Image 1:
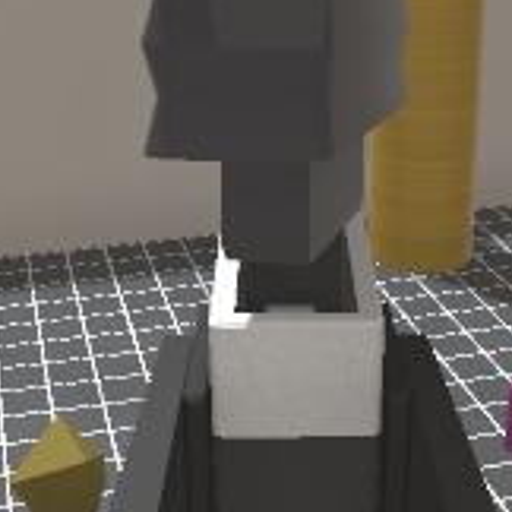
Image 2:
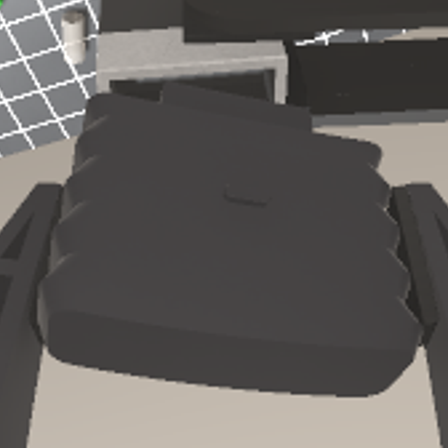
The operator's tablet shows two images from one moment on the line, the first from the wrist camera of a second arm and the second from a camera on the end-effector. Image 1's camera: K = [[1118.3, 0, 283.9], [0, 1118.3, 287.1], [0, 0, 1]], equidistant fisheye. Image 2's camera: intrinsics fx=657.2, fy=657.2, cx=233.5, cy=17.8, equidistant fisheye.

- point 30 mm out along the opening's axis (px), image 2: (214, 239)
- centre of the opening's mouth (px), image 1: (294, 253)
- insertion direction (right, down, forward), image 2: [-0.14, -0.53, 0.84]
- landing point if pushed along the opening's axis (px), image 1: (299, 277)
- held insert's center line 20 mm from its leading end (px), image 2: (232, 202)
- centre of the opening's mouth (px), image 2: (193, 99)

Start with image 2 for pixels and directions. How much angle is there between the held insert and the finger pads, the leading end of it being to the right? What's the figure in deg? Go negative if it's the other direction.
0
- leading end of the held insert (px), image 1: (299, 232)
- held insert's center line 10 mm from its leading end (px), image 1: (299, 121)
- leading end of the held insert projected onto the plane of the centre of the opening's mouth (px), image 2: (229, 94)

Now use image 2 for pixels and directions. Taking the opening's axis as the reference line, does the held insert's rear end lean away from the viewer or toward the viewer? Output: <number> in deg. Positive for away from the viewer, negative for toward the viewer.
-1
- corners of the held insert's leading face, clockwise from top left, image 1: (226, 260), (292, 206), (359, 209), (309, 265)

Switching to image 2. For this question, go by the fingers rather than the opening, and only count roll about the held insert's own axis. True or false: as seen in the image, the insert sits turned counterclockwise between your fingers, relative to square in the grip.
False

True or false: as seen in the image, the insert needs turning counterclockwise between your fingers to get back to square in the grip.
True

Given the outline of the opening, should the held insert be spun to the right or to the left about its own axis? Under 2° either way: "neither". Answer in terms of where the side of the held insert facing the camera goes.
left

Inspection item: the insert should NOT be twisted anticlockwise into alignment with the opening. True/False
False
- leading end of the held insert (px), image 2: (232, 110)

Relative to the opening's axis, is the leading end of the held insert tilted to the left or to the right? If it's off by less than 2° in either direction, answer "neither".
right

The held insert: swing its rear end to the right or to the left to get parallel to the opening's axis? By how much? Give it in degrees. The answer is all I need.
8° right
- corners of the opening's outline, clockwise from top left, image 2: (108, 80), (275, 67), (273, 116), (115, 129)
